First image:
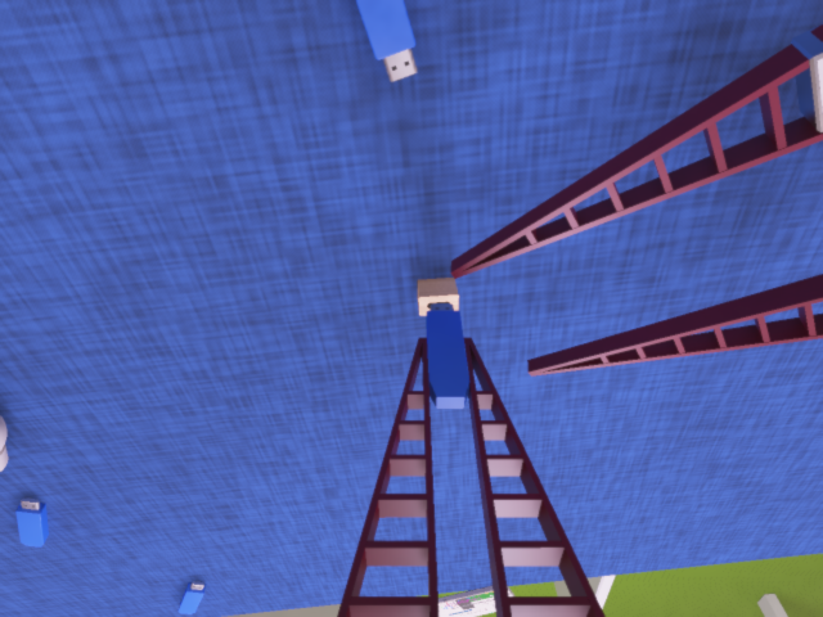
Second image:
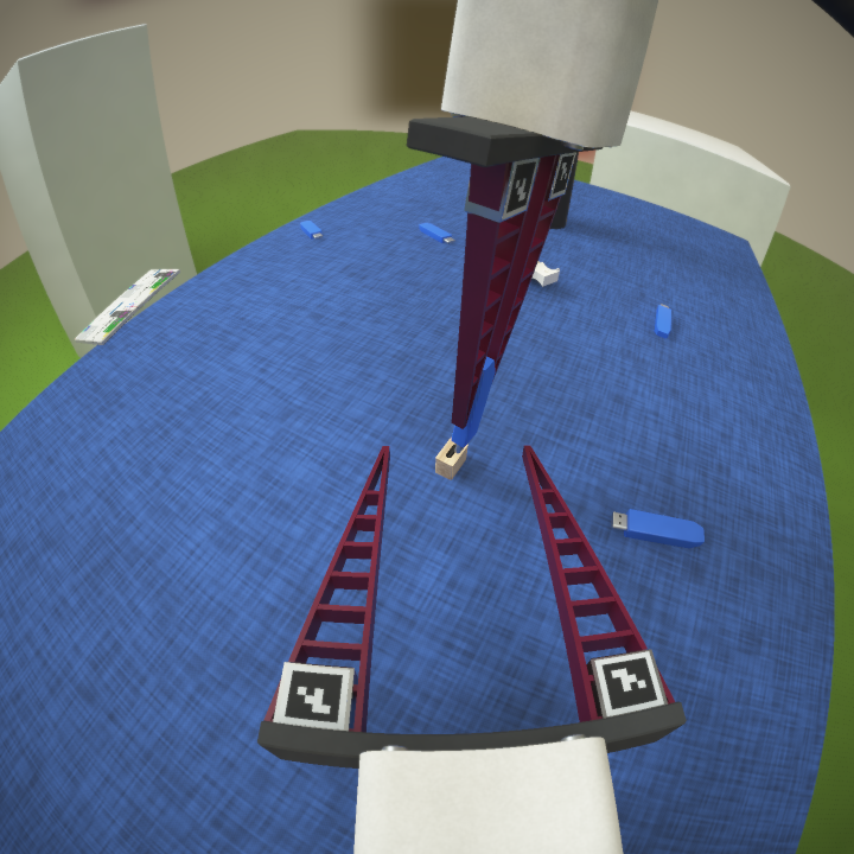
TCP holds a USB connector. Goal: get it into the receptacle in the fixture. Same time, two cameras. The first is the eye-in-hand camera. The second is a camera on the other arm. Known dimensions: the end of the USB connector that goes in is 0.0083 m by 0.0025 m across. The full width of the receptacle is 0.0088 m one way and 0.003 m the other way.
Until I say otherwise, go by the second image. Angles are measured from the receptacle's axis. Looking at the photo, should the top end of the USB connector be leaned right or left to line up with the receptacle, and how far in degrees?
Left, 6°

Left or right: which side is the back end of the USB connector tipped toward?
Right

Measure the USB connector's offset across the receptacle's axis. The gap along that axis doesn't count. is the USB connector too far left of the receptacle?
no

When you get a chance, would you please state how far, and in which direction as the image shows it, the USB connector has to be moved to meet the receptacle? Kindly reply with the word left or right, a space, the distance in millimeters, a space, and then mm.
left 4 mm

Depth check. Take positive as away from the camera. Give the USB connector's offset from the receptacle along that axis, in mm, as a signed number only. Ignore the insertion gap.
-2

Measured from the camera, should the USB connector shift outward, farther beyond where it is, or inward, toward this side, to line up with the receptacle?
Outward

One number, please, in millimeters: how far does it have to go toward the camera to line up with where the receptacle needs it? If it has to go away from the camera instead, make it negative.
-2 mm
